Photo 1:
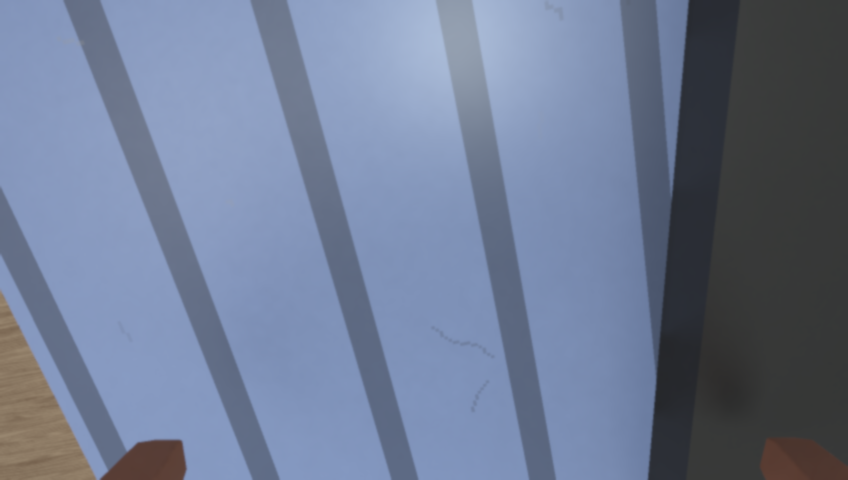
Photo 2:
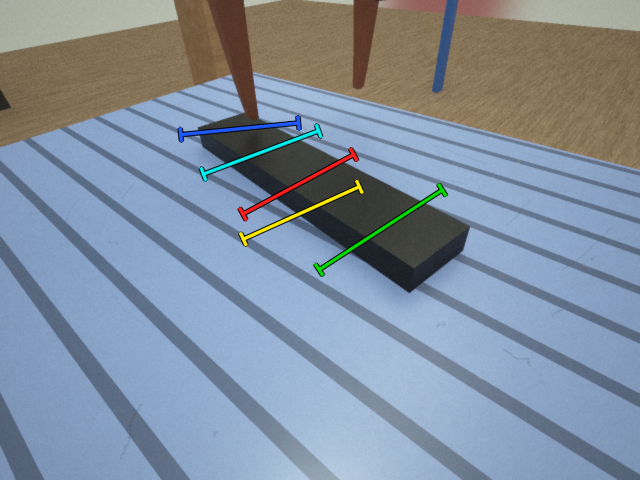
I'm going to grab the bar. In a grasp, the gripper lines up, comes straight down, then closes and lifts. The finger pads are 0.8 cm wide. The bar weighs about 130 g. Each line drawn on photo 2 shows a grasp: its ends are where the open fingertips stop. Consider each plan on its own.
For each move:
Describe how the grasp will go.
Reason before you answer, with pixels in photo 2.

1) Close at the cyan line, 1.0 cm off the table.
Open fingertips: (203, 174) and (318, 130)
Way in: clear.
The fingers overlap it by 0.6 cm from their tips.
Width at the pads: 4.2 cm
Once gripped, the pads press on it head-on.
Weight: about 130 g
Center of mass: (304, 177), 4.5 cm horizontally from the middle of where it's gripped
The pads can hold that.
Answer: It's held firmly, and lifts cleanly.

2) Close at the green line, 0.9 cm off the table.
Open fingertips: (319, 269) and (442, 189)
Way in: clear.
The fingers overlap it by 0.7 cm from their tips.
Width at the pads: 4.2 cm
Once gripped, the pads press on it head-on.
Weight: about 130 g
Center of mass: (304, 177), 7.0 cm horizontally from the middle of where it's gripped
The pads can hold that.
Answer: It's held firmly, and lifts cleanly.

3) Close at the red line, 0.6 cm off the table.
Open fingertips: (242, 214) and (353, 154)
Way in: clear.
The fingers overlap it by 1.0 cm from their tips.
Width at the pads: 4.2 cm
Once gripped, the pads press on it about 5° from head-on.
Weight: about 130 g
Center of mass: (304, 177), 0.1 cm horizontally from the middle of where it's gripped
The pads can hold that.
Answer: It's held firmly, and lifts cleanly.
